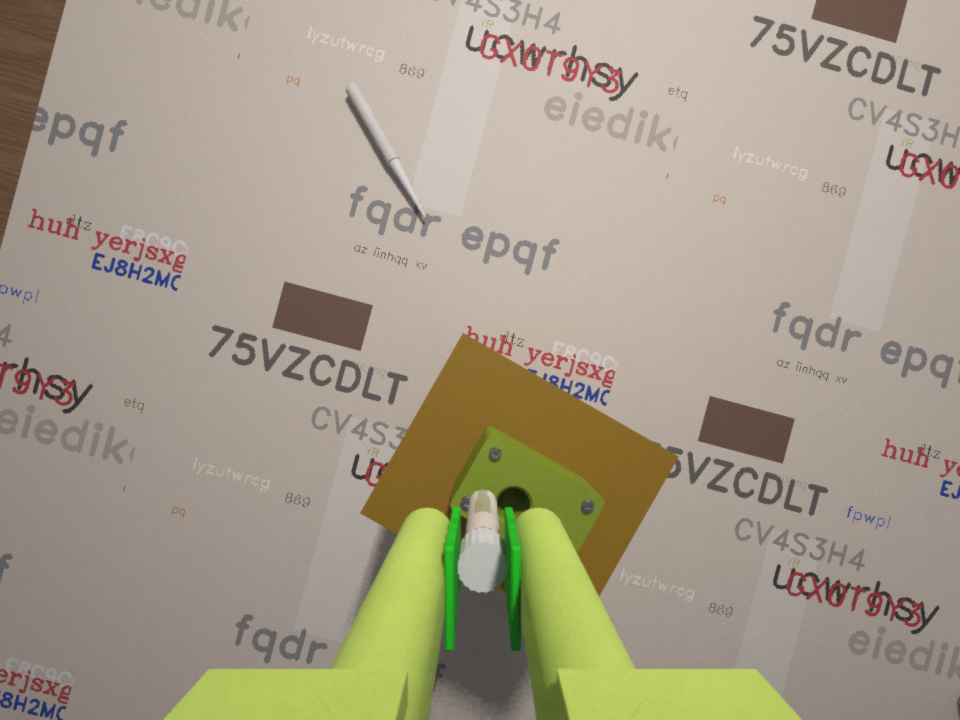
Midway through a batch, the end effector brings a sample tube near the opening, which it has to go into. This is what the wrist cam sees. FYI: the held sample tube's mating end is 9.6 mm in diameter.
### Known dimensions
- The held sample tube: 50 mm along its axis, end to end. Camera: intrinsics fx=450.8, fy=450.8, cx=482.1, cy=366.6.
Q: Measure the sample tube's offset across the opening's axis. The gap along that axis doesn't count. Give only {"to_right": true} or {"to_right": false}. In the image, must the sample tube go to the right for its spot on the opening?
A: {"to_right": true}
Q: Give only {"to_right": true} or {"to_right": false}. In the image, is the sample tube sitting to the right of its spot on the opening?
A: {"to_right": false}
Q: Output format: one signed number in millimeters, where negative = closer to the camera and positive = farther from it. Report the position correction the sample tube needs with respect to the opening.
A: 7.6
